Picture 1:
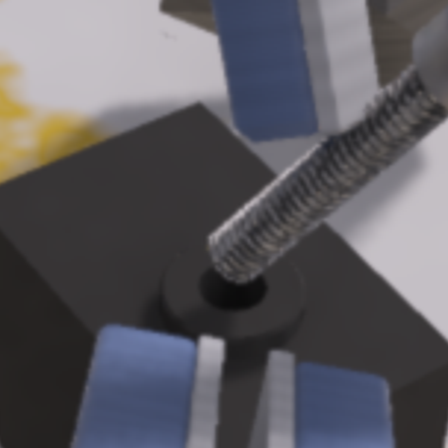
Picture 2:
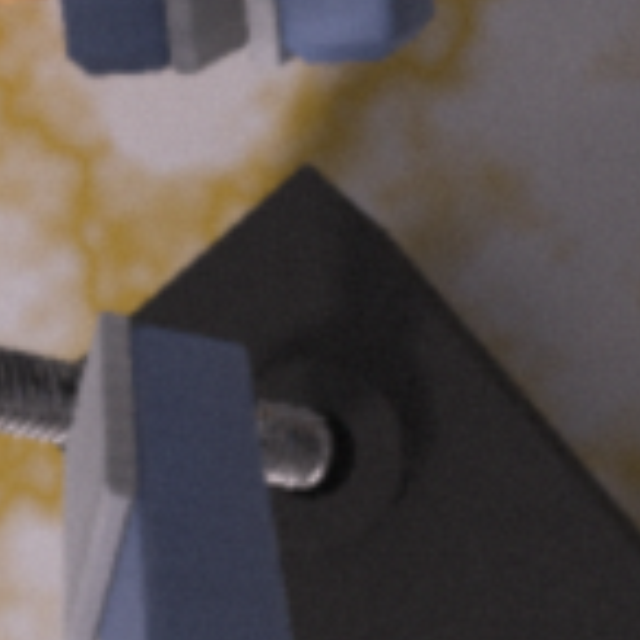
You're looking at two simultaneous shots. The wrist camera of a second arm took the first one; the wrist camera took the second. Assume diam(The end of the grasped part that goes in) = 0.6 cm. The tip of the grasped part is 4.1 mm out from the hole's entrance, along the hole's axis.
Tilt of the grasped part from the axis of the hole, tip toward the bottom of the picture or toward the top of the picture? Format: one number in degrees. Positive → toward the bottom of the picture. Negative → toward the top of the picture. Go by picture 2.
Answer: +6.4
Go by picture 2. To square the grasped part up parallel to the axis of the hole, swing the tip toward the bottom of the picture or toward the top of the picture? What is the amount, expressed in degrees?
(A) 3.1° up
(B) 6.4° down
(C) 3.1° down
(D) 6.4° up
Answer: D
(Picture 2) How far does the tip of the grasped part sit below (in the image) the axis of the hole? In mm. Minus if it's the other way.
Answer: 0
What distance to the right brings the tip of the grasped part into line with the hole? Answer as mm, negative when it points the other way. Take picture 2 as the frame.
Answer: 0
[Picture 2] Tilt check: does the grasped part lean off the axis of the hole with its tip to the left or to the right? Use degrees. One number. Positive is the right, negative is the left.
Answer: +33.4
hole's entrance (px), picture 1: (232, 286)
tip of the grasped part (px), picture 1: (230, 258)
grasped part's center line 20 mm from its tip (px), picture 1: (353, 156)
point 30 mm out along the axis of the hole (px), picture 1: (245, 49)
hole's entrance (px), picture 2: (310, 453)
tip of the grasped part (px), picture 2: (305, 449)
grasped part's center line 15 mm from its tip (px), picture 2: (159, 421)
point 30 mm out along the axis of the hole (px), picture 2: (225, 435)
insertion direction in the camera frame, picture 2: [0.28, 0.03, 0.96]
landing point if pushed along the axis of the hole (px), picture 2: (314, 452)
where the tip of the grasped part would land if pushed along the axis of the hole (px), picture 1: (229, 287)
